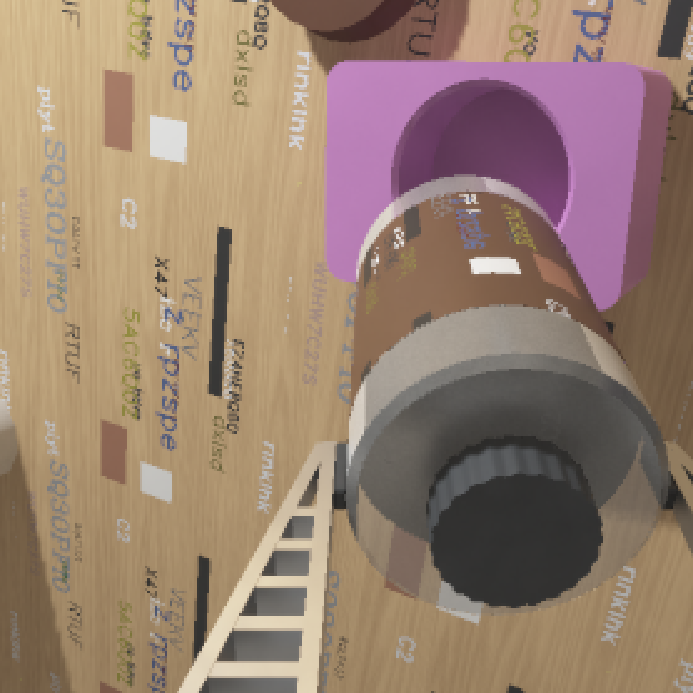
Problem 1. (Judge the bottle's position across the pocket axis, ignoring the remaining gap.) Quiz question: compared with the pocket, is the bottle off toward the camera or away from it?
Toward it
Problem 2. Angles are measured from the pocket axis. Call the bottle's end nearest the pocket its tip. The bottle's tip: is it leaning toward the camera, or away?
away
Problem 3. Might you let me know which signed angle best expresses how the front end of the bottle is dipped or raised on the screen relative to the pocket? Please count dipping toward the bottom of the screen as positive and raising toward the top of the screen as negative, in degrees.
-20°
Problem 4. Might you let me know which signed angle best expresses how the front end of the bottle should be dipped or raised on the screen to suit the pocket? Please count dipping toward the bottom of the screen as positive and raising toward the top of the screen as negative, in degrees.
+20°
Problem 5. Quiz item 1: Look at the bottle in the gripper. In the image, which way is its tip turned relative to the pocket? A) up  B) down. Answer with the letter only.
A
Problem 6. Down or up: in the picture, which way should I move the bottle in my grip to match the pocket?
up
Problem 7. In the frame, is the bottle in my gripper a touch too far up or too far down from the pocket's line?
down
